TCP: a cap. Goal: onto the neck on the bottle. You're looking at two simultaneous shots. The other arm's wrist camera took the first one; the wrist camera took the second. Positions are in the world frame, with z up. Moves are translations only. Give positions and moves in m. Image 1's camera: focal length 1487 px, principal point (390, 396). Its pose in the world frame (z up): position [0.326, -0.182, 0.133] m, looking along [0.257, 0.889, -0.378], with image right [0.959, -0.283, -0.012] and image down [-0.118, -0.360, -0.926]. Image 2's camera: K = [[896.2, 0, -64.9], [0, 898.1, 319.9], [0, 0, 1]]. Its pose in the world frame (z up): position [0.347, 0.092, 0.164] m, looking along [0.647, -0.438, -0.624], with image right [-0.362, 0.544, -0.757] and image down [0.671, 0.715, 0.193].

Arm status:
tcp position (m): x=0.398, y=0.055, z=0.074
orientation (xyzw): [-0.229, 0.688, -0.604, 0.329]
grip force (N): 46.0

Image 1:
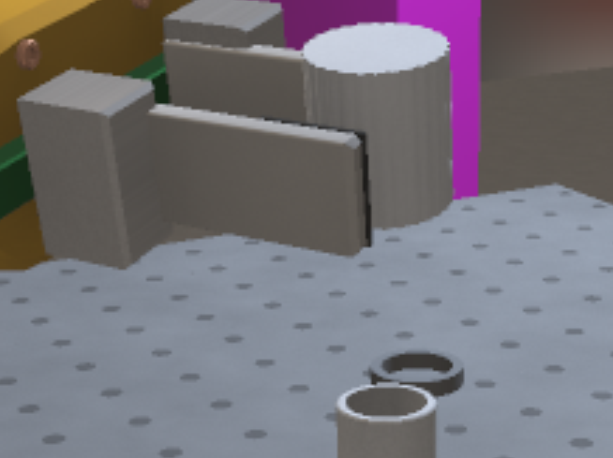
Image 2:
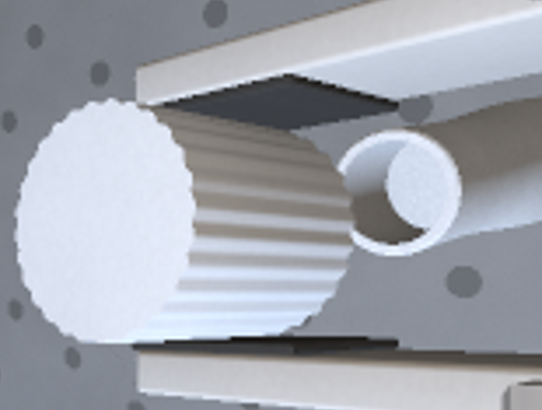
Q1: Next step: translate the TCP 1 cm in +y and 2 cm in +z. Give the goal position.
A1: x=0.398, y=0.065, z=0.094
